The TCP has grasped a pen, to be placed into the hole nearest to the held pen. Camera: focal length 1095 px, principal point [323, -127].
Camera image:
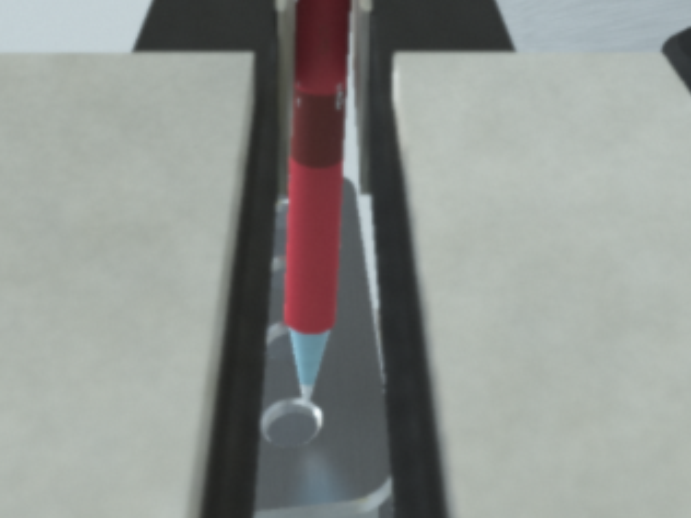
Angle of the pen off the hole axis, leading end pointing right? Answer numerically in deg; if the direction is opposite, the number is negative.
-7
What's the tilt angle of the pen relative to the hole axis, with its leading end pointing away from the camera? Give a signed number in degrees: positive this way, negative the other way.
-2
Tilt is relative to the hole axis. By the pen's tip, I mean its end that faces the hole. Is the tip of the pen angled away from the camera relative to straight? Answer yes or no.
no
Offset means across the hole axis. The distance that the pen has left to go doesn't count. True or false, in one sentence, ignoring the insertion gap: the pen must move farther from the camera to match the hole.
True, it must move farther from the camera.
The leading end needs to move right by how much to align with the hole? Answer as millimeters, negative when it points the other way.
-2.7
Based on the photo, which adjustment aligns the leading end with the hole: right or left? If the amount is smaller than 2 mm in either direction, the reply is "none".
Left
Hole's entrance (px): [291, 422]
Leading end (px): [306, 401]
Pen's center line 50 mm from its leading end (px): [319, 106]
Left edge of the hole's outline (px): [264, 425]
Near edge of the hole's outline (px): [293, 443]
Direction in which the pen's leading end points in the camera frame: [-0.04, 0.96, 0.27]
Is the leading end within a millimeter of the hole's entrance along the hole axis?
No
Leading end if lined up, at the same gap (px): [288, 396]
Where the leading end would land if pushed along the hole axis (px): [309, 426]
